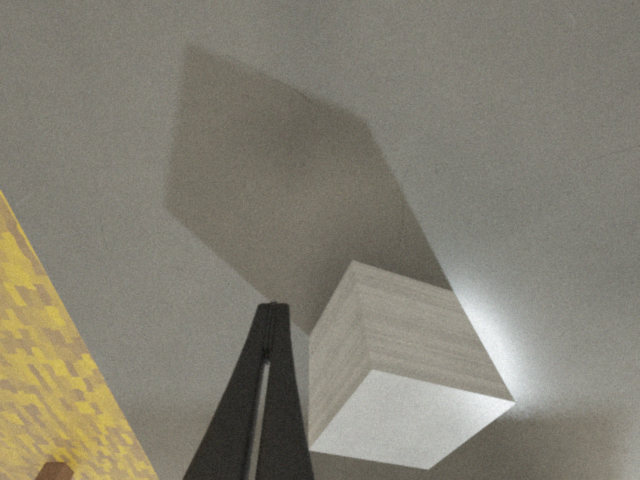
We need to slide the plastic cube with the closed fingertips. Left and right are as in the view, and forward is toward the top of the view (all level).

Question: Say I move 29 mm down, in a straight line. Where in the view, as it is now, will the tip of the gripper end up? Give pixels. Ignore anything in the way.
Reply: [282, 249]

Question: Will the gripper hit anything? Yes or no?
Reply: No

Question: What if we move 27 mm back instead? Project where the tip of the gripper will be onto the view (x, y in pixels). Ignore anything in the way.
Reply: [281, 369]

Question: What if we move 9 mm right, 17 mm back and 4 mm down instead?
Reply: [307, 339]
